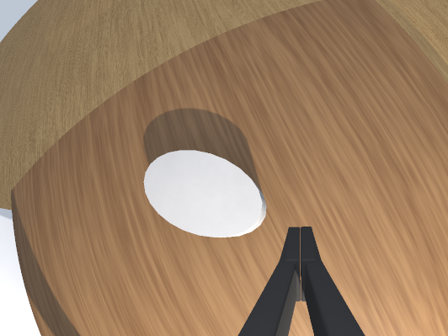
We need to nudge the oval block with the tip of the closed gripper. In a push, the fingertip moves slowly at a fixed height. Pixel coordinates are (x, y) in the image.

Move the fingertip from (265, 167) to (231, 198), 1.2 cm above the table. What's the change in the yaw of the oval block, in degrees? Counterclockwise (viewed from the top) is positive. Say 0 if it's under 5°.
-22
